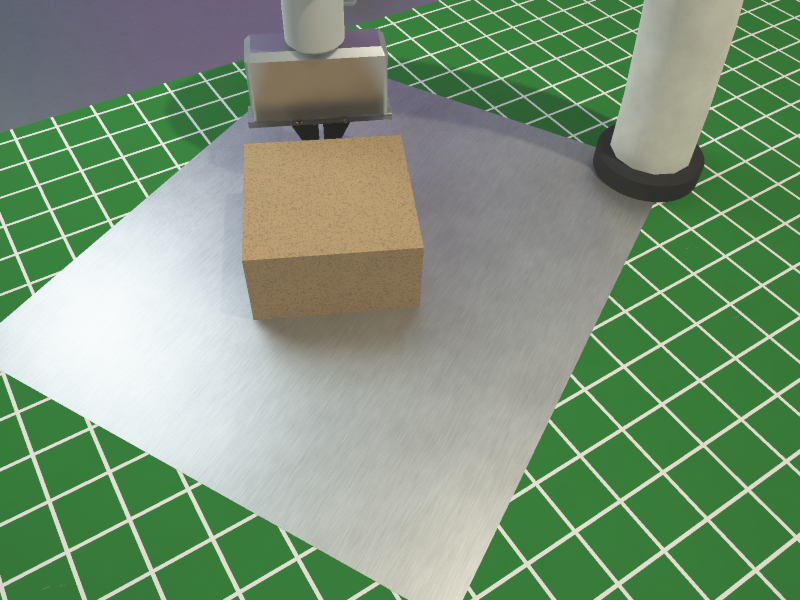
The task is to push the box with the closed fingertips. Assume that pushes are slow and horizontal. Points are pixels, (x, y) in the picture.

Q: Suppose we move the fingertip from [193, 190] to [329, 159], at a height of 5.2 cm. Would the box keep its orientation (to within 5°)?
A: No
